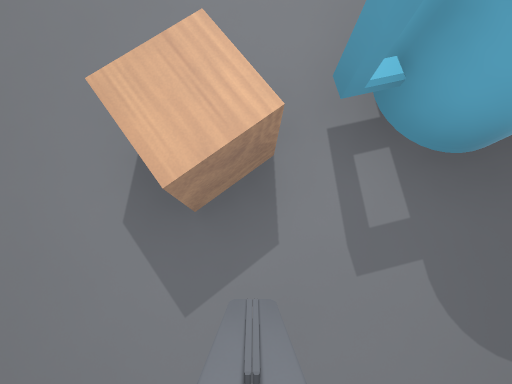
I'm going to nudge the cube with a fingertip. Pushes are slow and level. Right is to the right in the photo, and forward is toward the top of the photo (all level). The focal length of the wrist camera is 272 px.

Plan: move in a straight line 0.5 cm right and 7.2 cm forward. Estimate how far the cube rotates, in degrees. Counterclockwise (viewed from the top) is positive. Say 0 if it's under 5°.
25

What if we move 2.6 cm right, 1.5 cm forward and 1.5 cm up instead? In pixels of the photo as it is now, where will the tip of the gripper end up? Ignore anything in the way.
(336, 258)

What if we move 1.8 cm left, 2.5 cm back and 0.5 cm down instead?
(200, 378)

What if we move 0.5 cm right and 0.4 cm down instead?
(265, 300)

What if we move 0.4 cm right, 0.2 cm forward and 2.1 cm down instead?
(262, 289)
